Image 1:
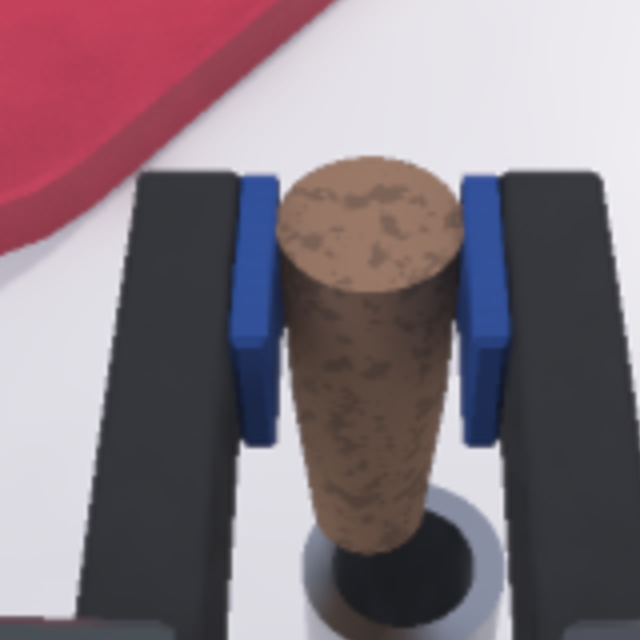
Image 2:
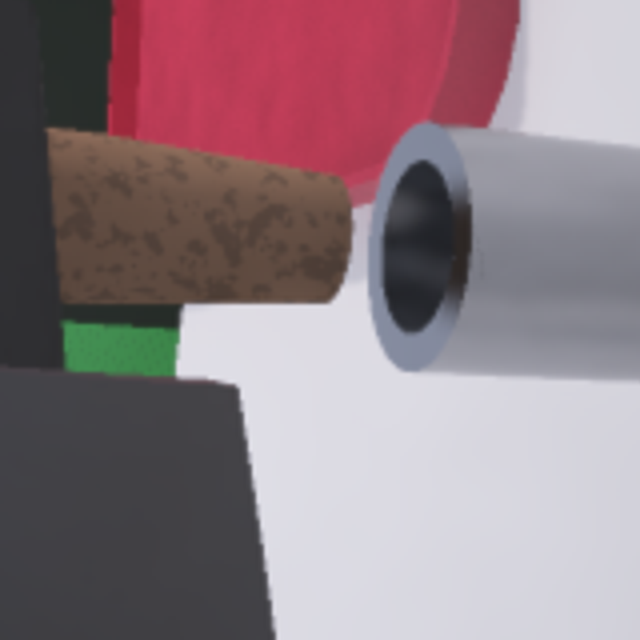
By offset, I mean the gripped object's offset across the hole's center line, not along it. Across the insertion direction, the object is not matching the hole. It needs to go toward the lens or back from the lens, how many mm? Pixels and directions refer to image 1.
Toward the lens, 2.7 mm.
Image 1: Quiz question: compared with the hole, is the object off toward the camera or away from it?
Away from it
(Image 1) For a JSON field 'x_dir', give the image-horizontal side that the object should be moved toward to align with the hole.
right
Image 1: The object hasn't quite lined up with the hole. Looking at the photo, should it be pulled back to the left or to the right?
It should be pulled back to the right.
